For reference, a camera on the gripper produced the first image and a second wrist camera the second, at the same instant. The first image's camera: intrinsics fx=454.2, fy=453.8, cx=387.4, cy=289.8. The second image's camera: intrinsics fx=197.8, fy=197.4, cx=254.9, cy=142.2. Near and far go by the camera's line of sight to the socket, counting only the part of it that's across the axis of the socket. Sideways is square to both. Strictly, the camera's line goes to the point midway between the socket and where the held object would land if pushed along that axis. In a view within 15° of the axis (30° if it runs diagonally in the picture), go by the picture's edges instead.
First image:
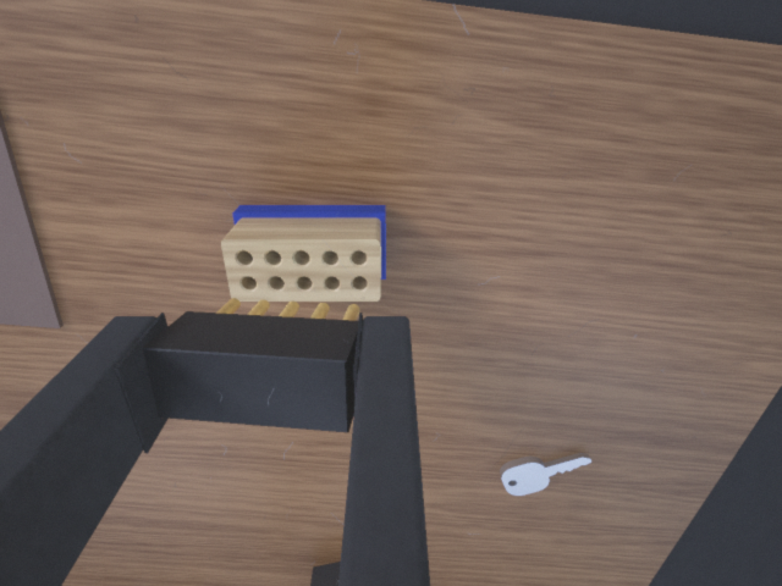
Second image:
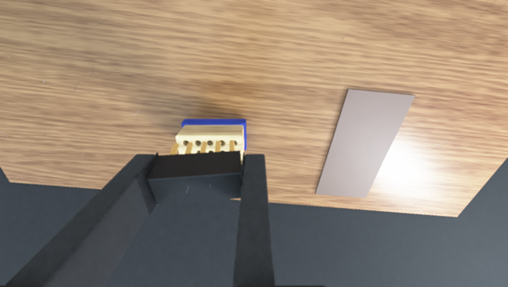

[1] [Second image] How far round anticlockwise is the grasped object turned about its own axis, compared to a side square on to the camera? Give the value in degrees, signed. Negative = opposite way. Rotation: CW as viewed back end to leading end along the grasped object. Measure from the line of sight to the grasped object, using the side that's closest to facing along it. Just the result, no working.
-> 15
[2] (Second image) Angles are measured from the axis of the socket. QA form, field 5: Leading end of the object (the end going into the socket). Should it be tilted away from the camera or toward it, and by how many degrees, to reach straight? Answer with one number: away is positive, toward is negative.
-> 3°
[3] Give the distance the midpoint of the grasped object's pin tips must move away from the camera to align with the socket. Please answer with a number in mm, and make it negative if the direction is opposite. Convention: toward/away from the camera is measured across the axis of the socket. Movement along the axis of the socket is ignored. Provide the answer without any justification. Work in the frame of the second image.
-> 7.1
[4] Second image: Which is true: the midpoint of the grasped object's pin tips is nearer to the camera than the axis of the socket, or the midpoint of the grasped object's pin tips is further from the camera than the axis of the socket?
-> Nearer
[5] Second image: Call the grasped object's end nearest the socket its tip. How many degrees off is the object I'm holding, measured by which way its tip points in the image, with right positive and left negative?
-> -8°
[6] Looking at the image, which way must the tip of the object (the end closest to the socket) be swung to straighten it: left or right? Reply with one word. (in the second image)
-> right
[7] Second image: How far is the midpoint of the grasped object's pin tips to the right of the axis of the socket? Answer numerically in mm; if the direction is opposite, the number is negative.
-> -2.7
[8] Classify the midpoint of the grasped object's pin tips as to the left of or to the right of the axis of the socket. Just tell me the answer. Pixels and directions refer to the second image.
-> Left
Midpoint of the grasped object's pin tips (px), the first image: [294, 320]
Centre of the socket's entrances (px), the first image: [303, 271]
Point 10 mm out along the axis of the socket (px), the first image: [296, 288]
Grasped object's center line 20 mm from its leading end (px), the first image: [268, 359]
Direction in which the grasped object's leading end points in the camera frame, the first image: [0.11, -0.38, 0.92]
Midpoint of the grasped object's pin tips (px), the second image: [205, 149]
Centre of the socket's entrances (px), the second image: [210, 148]
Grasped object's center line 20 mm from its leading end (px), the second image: [201, 171]
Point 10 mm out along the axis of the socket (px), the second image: [207, 156]
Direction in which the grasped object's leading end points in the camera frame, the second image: [-0.11, -0.56, 0.82]
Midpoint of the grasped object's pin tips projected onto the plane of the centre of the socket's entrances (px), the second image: [210, 138]
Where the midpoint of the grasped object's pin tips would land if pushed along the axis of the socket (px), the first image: [303, 294]
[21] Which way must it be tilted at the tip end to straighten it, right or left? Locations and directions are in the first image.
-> left
